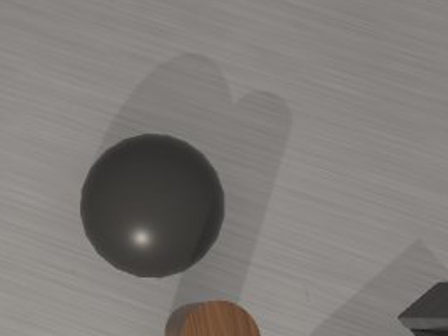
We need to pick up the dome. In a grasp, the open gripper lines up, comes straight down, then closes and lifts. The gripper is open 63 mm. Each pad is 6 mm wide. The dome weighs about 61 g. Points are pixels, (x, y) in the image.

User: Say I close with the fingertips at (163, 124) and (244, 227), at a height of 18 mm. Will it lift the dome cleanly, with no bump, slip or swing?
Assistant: No
